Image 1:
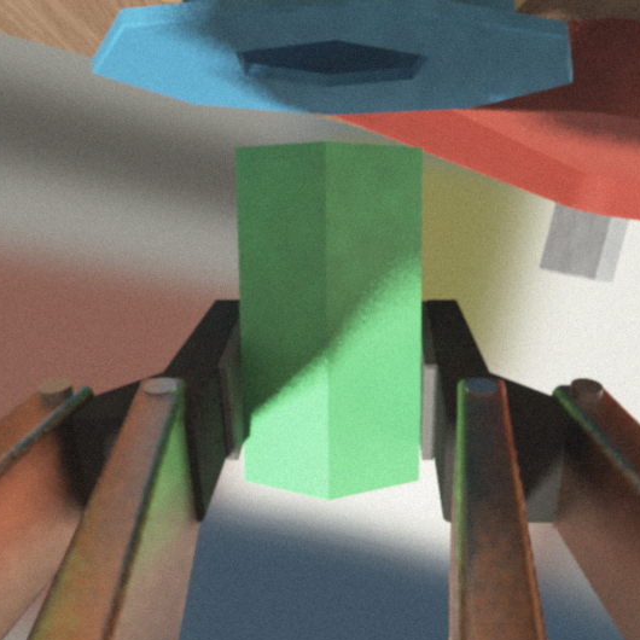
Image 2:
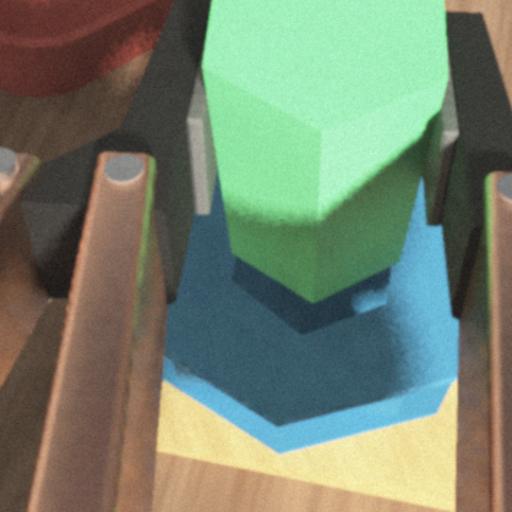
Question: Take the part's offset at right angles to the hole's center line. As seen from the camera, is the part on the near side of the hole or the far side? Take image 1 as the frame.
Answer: far

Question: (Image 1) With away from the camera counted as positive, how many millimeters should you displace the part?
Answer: -1 mm

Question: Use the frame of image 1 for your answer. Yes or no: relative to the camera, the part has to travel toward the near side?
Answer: Yes
